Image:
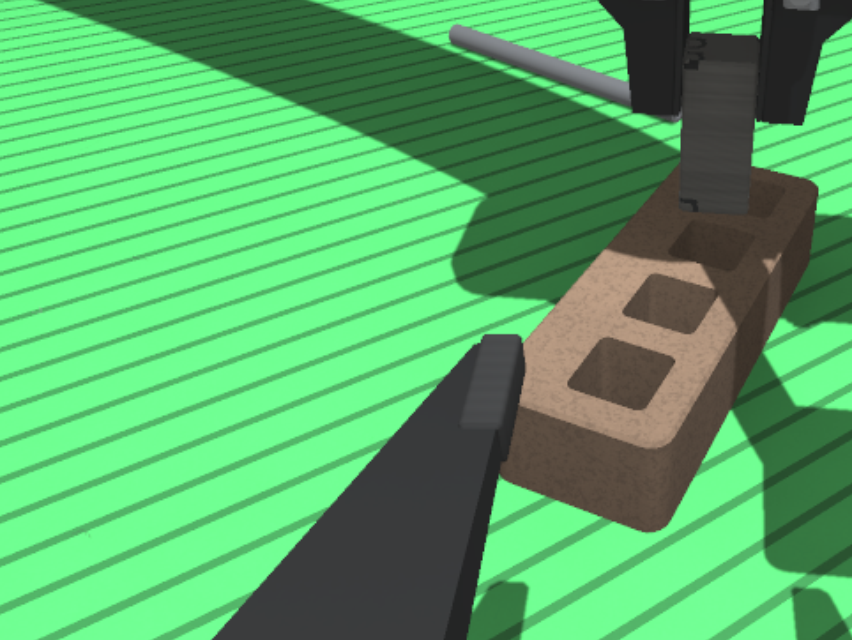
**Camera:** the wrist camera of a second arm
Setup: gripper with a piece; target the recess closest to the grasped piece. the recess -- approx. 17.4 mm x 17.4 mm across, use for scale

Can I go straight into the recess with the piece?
No. Roll the piece 18° clockwise, as seen from its back end. Then push it straight in.
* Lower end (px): [714, 196]
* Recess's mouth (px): [712, 244]
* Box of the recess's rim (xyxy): [665, 218, 757, 273]
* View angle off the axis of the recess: 55°
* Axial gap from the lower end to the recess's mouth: 14.2 mm
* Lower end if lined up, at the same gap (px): [715, 195]
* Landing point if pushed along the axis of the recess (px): [711, 245]
